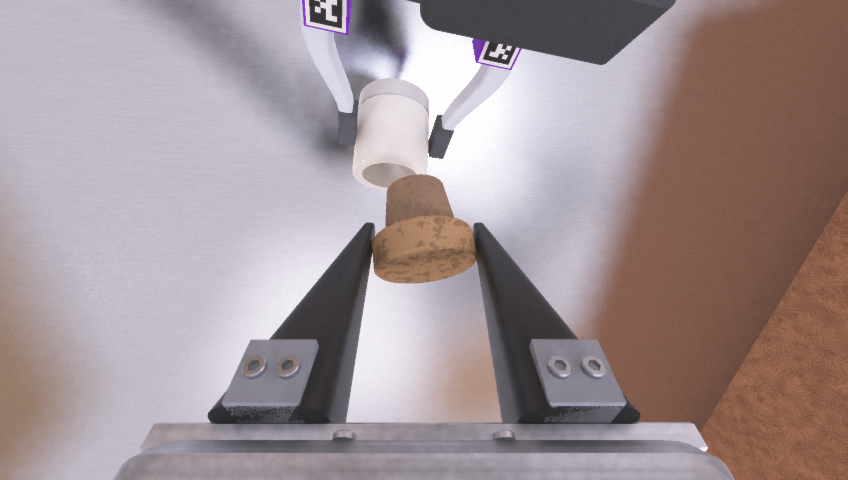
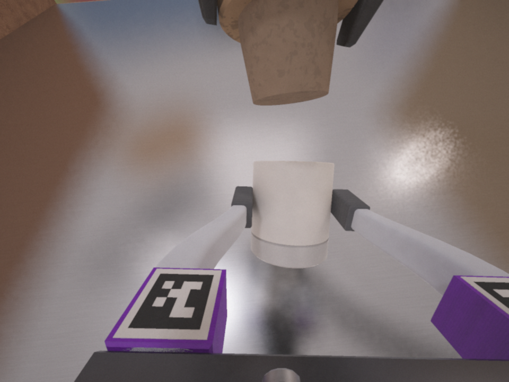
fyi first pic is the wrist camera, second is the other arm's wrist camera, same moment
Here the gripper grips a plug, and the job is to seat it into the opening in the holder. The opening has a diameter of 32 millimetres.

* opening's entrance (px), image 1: (390, 176)
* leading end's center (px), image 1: (415, 191)
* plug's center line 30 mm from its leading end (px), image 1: (423, 249)
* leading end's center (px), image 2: (289, 99)
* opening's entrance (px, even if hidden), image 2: (292, 162)
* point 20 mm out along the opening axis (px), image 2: (294, 125)
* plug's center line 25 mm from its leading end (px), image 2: (285, 17)
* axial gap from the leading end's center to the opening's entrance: 22.0 mm
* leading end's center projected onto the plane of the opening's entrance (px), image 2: (286, 159)
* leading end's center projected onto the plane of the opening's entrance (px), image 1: (417, 149)

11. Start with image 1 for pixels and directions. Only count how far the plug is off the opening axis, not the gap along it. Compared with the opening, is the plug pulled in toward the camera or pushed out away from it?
Pulled in

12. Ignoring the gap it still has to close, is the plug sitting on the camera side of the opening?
Yes

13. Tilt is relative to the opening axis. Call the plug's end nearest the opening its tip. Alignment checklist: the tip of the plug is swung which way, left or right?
left

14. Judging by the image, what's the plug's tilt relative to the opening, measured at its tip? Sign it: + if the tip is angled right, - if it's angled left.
-9°

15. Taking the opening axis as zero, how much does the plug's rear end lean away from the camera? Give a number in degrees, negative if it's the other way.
-9

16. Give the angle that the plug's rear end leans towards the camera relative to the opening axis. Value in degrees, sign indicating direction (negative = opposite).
9
